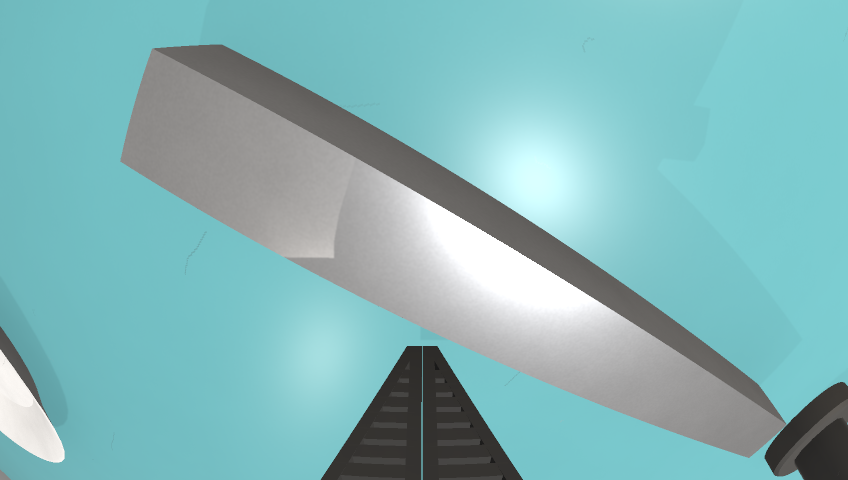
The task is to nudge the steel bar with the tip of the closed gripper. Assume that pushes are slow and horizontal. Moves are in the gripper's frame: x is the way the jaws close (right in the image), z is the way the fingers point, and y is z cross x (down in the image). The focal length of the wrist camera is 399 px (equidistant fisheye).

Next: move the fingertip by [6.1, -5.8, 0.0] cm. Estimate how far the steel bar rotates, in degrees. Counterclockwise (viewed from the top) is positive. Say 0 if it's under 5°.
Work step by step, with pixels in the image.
The push goes from [422, 364] to [650, 190].
In the image, it goes mostly right.
The center of mass is at [609, 339]. Projected to the push's height, it's at [604, 328].
The push's line passes above the center of mass.
Pushing right, above the center of mass, turns it clockwise.
Answer: -27

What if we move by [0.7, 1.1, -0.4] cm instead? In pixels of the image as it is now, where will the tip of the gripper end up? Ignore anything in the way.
[444, 396]
